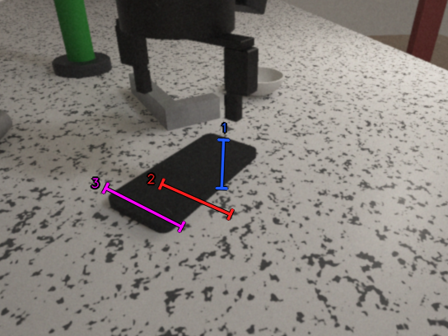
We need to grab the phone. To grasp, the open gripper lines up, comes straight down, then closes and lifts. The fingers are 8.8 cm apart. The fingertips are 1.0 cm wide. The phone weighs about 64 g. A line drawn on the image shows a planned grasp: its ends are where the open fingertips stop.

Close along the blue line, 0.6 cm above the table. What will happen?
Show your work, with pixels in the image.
Open fingertips: [223, 139] and [221, 188]
Way in: a finger hits the phone at [219, 138].
Answer: A finger hits the phone on the way in.
